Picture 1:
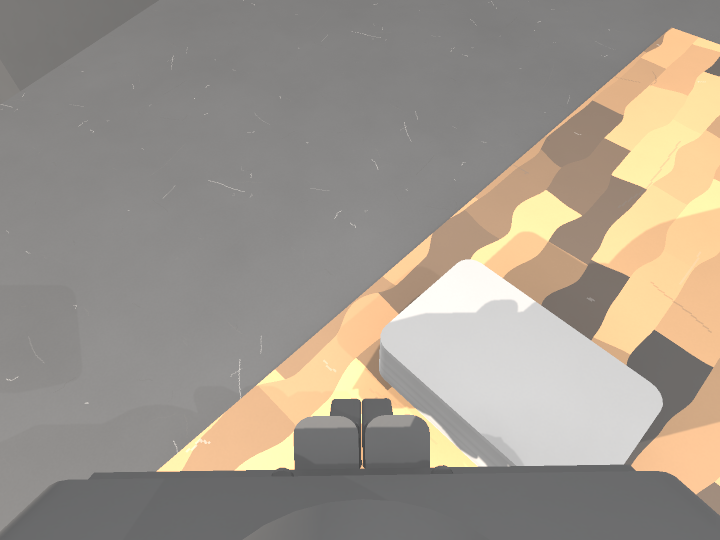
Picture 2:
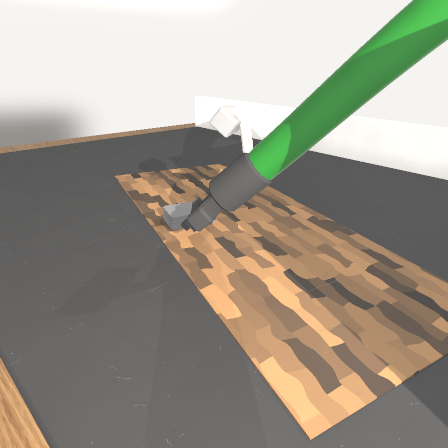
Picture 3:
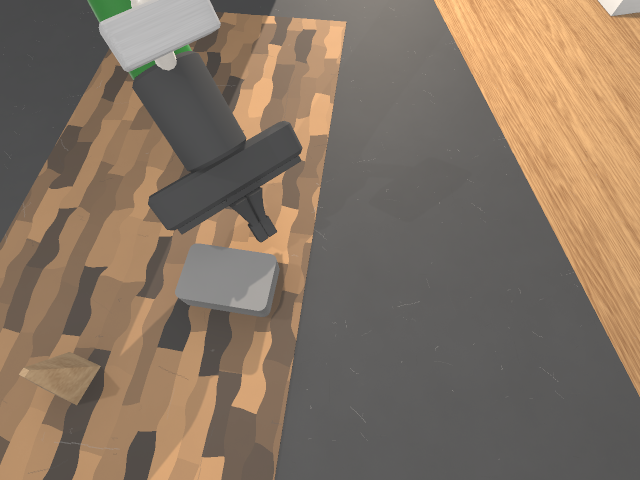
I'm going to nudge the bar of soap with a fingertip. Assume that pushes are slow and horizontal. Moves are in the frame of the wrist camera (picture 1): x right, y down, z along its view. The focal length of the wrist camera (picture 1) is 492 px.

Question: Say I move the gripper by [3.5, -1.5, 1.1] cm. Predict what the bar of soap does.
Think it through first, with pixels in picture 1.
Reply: The push goes from [361, 419] to [466, 364].
In picture 1, it goes mostly right.
The center of mass is at [506, 380]. Projected to the push's height, it's at [509, 375].
The push's line passes above the center of mass.
Pushing right, above the center of mass, turns it clockwise.
Answer: It slides, and turns clockwise by about 15° (seen from above).
